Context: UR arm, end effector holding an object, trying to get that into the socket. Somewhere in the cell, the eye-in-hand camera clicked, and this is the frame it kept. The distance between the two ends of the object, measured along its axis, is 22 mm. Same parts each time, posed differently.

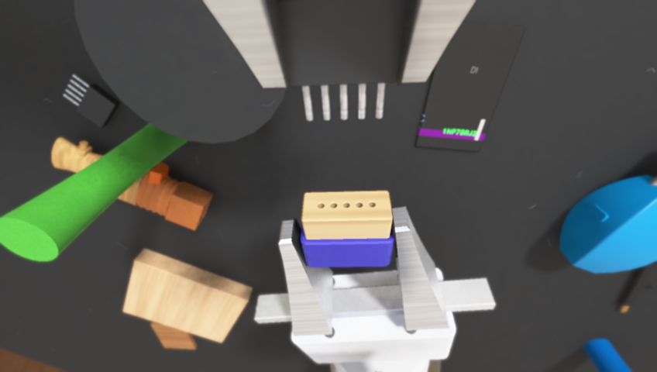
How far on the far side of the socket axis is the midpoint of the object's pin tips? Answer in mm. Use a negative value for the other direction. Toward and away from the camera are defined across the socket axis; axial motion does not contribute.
0.0
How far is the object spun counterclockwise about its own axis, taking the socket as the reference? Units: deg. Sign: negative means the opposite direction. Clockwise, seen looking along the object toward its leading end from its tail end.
0
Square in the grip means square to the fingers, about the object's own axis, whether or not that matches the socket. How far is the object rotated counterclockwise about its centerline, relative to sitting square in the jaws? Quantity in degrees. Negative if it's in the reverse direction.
0

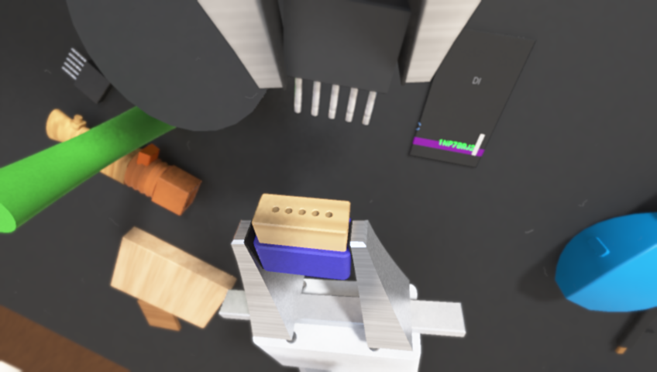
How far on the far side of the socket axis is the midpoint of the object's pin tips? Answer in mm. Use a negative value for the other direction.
4.0
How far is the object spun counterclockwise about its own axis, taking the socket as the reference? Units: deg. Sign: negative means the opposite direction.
0
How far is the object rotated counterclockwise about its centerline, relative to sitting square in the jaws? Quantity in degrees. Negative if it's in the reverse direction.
-7

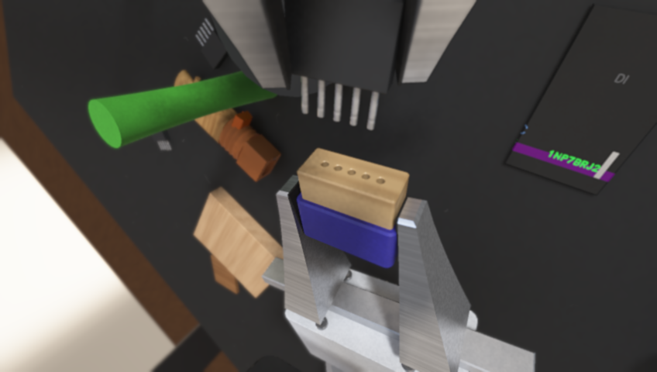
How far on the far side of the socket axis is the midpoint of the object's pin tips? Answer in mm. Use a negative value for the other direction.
1.4
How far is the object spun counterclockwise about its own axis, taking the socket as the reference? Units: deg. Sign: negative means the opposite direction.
6
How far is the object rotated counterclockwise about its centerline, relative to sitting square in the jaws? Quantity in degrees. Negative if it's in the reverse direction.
-20

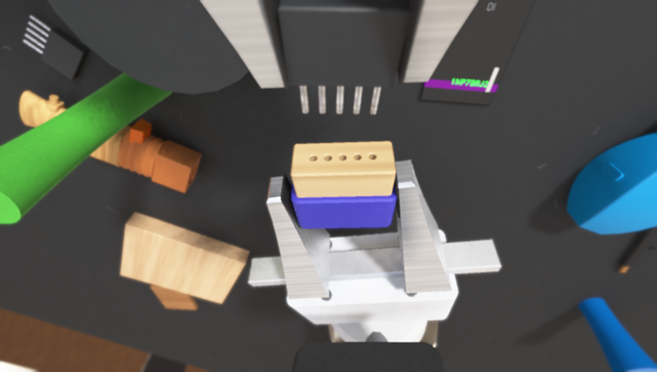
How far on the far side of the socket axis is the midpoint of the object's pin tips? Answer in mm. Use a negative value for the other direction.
2.0
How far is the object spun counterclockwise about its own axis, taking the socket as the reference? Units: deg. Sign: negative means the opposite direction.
0
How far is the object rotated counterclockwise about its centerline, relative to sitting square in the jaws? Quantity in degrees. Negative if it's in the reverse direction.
0

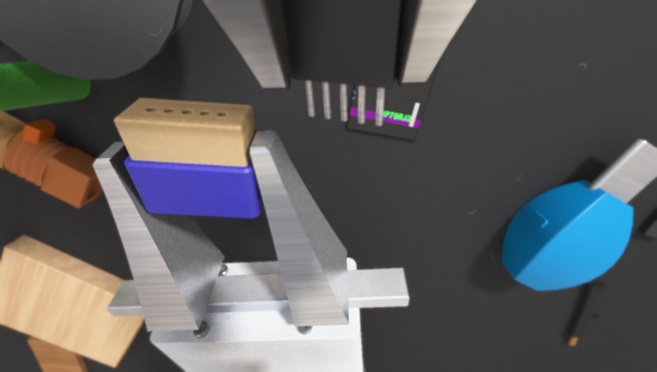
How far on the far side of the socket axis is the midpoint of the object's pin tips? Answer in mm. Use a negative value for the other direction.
-8.0
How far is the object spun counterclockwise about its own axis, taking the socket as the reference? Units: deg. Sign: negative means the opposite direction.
-18
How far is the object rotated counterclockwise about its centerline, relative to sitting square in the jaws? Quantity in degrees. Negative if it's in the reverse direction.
-18

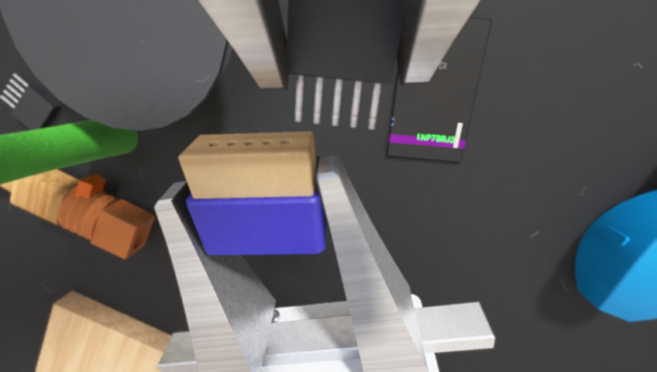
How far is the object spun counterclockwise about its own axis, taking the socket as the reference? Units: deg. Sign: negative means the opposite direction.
-1
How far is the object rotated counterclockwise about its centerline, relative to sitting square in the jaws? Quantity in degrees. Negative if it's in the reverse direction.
0

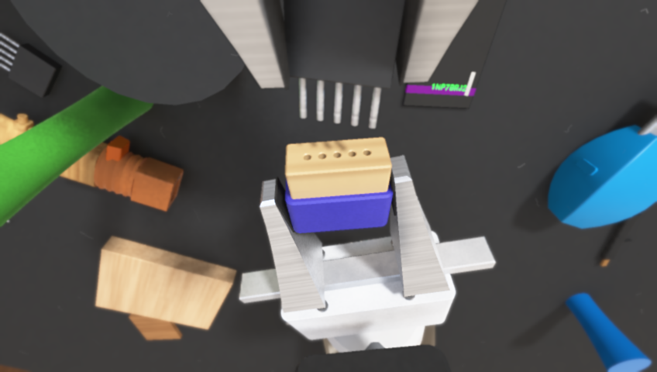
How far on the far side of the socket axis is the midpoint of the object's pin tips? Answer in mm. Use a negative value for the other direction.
-2.2
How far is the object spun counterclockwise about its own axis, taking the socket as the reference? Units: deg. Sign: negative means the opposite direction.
-17
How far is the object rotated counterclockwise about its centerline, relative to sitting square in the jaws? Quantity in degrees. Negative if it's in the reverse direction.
-12

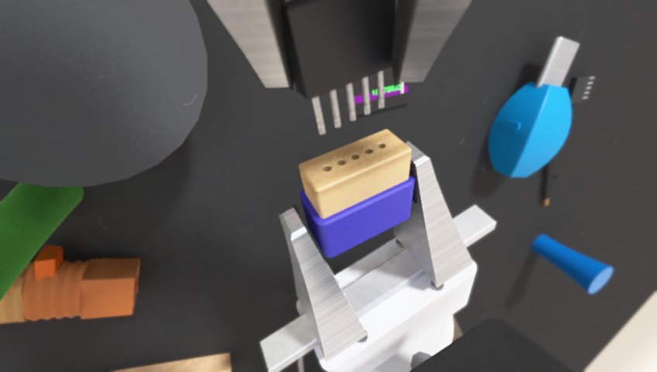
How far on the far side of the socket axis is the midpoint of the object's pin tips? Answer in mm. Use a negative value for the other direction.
0.0
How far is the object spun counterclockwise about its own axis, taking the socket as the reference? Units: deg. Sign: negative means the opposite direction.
3
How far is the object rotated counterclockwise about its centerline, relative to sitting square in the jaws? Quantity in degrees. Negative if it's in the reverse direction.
30
